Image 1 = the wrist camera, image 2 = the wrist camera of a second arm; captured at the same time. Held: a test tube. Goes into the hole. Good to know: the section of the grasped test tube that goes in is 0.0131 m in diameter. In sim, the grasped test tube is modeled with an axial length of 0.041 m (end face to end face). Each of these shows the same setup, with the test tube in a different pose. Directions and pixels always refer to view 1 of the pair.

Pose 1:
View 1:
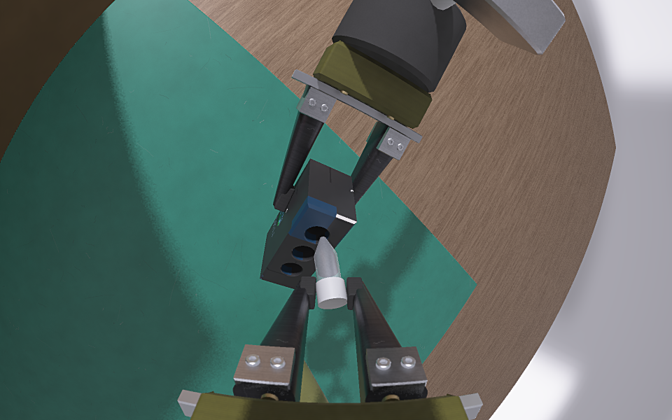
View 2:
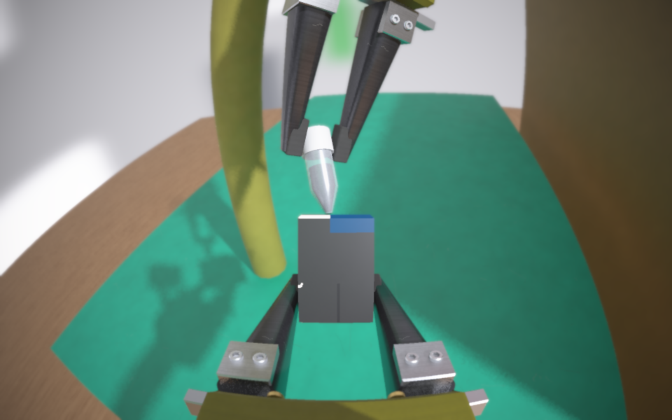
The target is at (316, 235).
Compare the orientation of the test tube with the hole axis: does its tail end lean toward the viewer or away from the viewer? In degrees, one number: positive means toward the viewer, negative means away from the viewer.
-9
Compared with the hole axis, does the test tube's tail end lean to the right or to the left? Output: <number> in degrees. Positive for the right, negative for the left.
7
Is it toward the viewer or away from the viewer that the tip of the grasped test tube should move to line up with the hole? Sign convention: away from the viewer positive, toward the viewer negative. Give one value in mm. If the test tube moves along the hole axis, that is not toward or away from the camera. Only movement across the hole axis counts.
-1.1
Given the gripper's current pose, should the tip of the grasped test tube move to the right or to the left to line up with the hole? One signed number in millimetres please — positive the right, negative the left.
-3.5
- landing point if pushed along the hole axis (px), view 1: (322, 236)

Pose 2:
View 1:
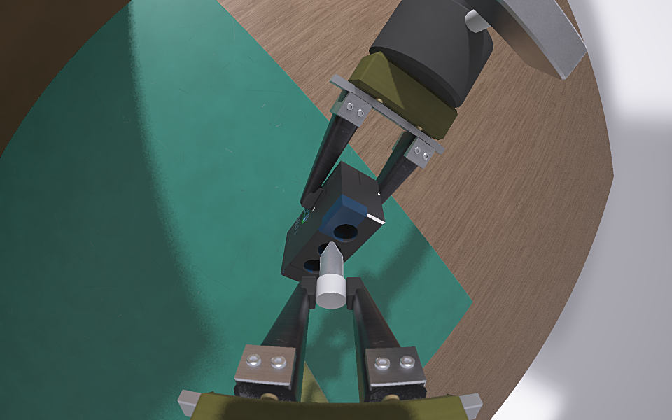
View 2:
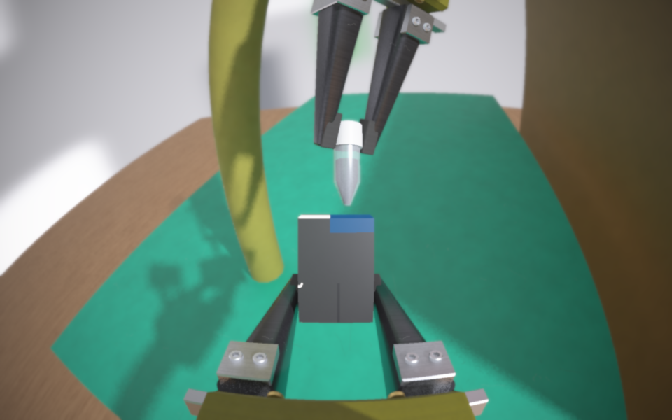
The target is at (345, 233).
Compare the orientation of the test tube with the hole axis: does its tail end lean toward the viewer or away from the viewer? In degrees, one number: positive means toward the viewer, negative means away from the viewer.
0
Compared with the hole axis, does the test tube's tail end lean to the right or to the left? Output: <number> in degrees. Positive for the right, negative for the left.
0
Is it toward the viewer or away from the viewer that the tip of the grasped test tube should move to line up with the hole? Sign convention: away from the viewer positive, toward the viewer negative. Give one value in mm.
-3.2
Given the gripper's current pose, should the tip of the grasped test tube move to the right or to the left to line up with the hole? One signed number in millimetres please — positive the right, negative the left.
8.4
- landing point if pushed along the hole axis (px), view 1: (331, 237)

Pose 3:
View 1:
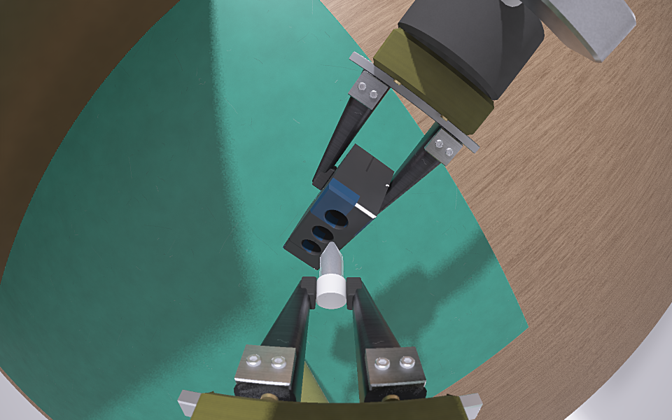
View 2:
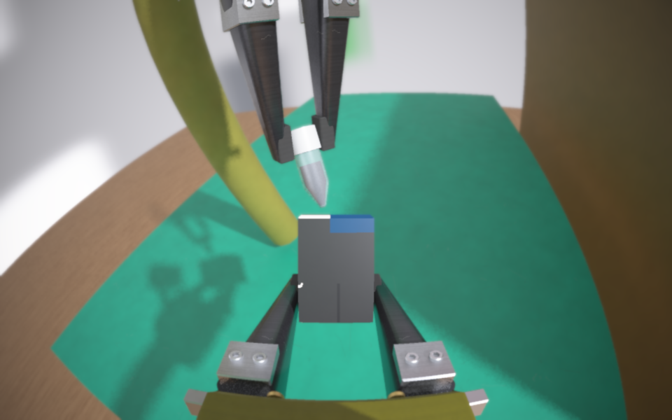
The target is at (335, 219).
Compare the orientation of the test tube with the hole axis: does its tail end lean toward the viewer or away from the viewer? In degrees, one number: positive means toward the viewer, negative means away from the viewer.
11
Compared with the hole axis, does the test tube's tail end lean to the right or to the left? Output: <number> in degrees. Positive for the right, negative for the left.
19
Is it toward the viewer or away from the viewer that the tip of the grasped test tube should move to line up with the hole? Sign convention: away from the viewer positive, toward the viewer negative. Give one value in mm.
-15.1
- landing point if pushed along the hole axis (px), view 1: (335, 237)
